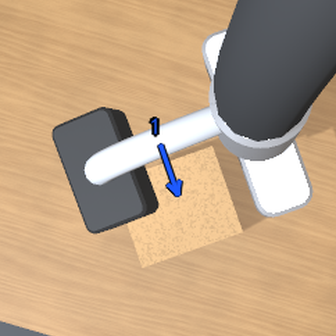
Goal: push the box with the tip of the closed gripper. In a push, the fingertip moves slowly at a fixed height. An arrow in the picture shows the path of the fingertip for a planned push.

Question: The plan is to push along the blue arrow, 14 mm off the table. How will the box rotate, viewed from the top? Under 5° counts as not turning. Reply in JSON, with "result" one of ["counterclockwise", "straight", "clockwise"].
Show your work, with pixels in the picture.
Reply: The push goes from (160, 145) to (177, 193).
In the picture, it goes mostly down.
The center of mass is at (181, 207).
The push's line passes through the center of mass.
Pushing down, through the center of mass, slides it with almost no turn.
Answer: {"result": "straight"}
